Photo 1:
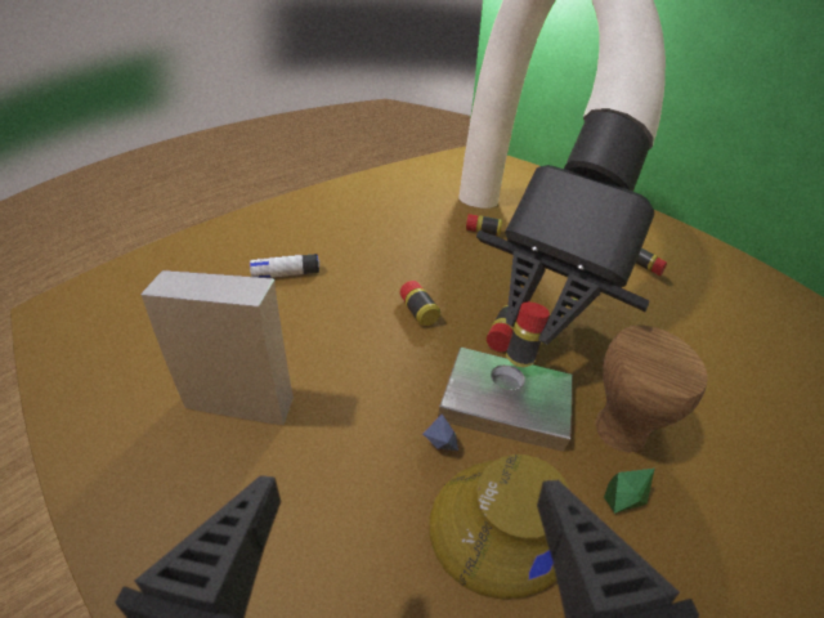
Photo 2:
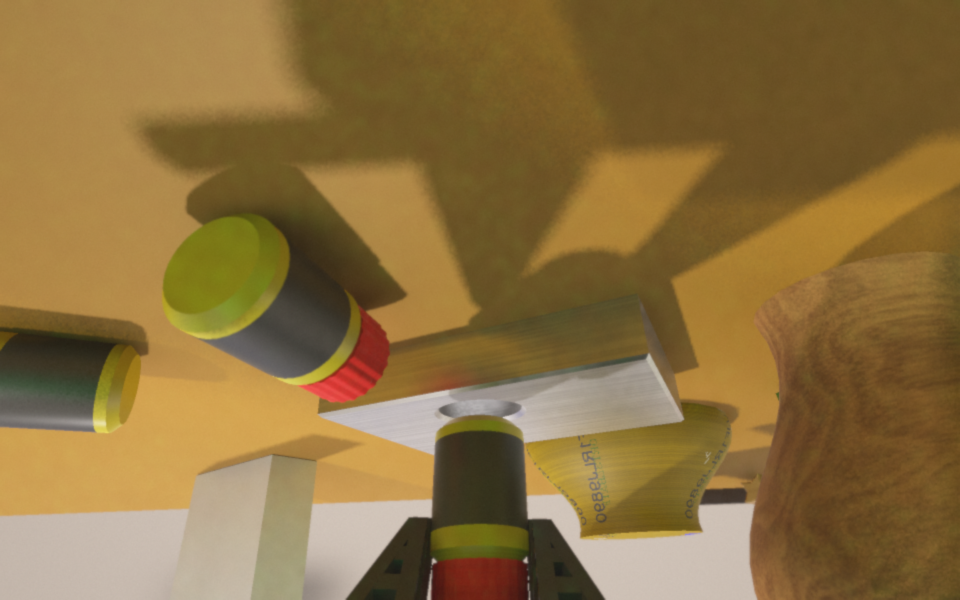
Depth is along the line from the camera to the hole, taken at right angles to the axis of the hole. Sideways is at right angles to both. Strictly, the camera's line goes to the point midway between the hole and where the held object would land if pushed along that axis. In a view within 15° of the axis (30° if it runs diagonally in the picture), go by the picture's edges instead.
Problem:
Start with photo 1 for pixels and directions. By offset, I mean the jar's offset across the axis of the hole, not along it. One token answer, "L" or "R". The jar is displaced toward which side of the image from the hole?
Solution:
R
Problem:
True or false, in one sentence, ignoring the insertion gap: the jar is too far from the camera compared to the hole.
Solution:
True, it is too far from the camera.
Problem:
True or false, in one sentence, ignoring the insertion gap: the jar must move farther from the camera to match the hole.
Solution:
False, it must not move farther from the camera.
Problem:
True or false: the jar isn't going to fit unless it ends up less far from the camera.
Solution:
True
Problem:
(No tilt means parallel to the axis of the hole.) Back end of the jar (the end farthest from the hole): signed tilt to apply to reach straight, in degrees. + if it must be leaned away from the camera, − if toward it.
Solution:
-6.6°
